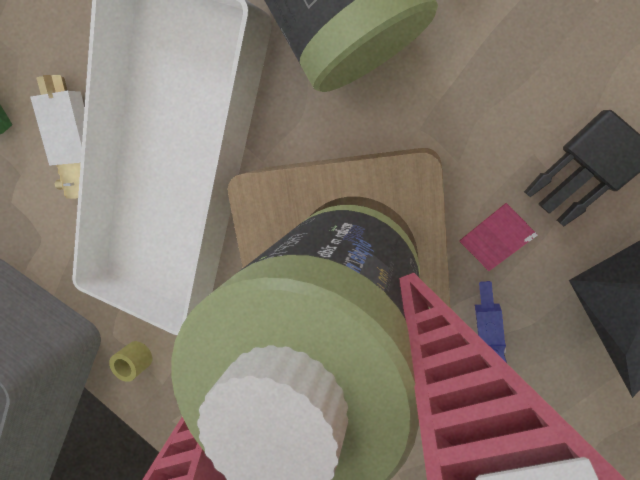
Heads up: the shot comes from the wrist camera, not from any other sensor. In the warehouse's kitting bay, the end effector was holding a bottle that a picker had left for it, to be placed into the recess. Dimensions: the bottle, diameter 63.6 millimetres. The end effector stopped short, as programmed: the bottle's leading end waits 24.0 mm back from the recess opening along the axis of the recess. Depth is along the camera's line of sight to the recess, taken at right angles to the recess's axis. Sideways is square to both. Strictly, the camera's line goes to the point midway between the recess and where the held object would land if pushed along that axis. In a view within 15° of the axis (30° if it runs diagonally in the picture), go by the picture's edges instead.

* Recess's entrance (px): (355, 256)
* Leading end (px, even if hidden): (350, 271)
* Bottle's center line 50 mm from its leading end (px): (325, 319)
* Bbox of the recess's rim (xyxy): [297, 196, 418, 312]
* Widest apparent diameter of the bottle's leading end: 128 px
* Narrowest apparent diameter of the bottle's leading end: 117 px
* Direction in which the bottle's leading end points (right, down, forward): [0.24, -0.26, 0.93]
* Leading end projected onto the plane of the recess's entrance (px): (359, 254)
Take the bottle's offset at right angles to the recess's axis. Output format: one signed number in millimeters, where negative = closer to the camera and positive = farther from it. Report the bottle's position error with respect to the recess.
-2
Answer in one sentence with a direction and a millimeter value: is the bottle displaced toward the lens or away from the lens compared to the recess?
It is displaced 2 mm toward the lens.
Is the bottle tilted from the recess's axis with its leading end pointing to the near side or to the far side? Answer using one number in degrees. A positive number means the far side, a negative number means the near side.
+2
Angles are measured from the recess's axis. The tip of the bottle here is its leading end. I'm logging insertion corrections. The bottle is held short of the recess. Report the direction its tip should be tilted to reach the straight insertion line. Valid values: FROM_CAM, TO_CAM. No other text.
TO_CAM
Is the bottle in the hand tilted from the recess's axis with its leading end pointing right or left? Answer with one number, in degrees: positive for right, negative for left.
-1
